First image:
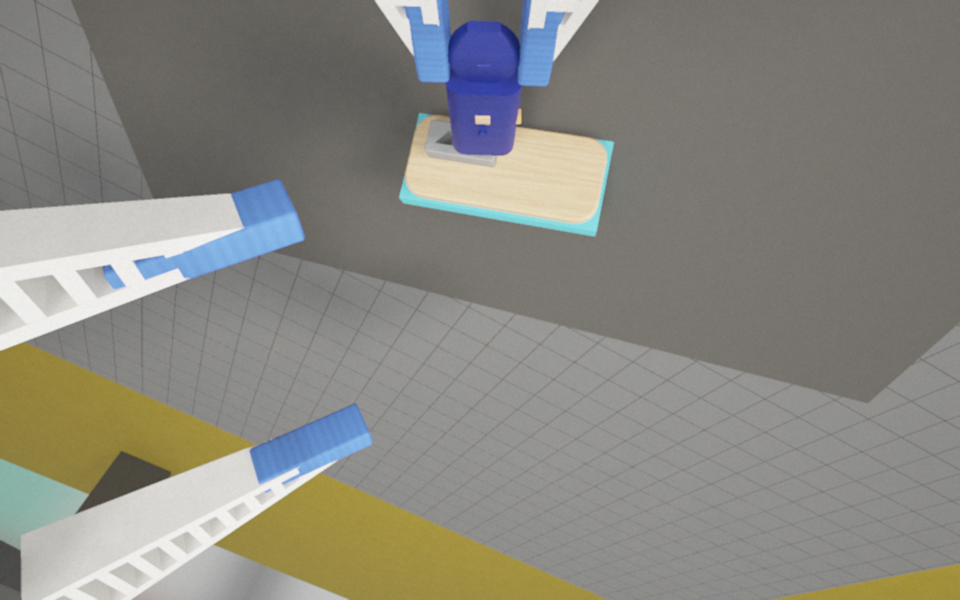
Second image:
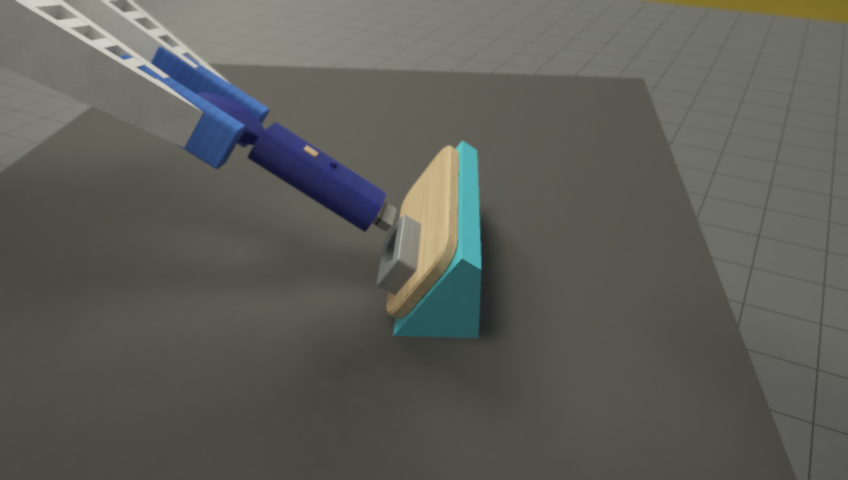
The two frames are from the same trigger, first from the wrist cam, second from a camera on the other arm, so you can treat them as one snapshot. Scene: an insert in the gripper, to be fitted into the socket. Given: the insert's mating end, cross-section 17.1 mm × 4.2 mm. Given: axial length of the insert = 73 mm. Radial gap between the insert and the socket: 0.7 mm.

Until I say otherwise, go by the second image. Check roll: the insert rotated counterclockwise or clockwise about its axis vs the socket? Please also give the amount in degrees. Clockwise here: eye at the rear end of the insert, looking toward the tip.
9.8° counterclockwise
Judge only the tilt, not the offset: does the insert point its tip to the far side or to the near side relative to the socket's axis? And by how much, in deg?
6.9° to the near side
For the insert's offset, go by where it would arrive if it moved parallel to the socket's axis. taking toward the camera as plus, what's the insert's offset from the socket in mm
-6.6 mm
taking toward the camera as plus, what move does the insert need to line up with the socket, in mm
+6.6 mm
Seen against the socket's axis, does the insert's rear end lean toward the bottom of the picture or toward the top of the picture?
up
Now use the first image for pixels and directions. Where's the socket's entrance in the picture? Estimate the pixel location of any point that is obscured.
(461, 139)
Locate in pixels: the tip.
(483, 148)
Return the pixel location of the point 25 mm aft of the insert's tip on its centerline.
(483, 117)
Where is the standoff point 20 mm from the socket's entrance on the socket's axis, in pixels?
(452, 115)
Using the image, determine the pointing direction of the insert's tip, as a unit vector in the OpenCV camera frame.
[0.00, 0.15, 0.99]
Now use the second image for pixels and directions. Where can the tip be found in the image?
(391, 222)
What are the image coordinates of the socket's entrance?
(390, 247)
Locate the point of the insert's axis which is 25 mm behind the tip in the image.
(326, 180)
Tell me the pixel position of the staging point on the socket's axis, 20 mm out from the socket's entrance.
(337, 216)
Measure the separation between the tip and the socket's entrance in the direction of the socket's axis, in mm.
2.7
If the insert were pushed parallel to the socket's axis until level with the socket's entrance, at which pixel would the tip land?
(398, 226)
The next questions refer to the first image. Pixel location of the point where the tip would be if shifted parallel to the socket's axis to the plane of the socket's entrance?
(484, 151)
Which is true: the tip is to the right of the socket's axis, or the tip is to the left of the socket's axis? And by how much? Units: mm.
6.6 mm right
